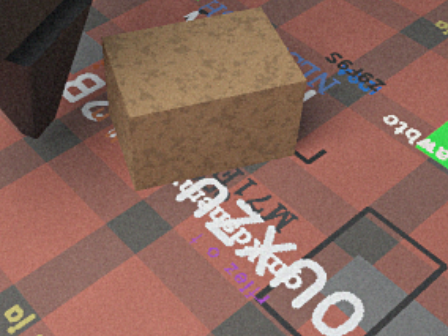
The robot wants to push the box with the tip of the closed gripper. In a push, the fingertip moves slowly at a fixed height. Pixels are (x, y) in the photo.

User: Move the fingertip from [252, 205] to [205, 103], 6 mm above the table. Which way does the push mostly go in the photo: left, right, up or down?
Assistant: up

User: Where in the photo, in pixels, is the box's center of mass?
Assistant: [199, 97]

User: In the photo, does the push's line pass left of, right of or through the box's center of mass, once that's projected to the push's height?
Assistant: Right of it

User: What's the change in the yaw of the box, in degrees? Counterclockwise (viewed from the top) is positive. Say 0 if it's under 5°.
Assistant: 48
